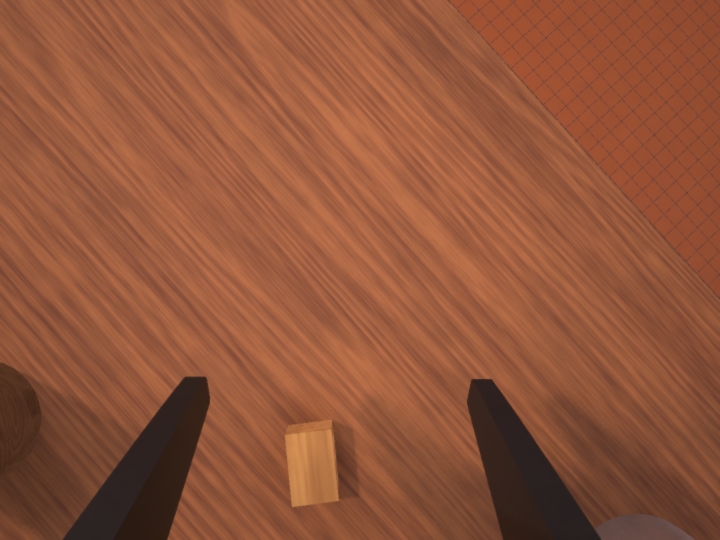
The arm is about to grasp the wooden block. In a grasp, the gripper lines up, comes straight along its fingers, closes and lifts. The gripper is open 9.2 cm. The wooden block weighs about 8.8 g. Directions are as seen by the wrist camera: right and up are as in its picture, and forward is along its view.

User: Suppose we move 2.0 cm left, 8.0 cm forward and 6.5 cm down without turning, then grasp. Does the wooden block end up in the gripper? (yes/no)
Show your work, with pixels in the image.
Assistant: Open fingertips: [224, 468] and [394, 468]
Their height above the table: 0.6 cm
Way in: clear.
The fingers overlap it by 1.6 cm from their tips.
Width at the pads: 2.5 cm
Once gripped, the pads press on it head-on.
Weight: about 8.8 g
Center of mass: [312, 461]
The pads can hold that.
Answer: yes
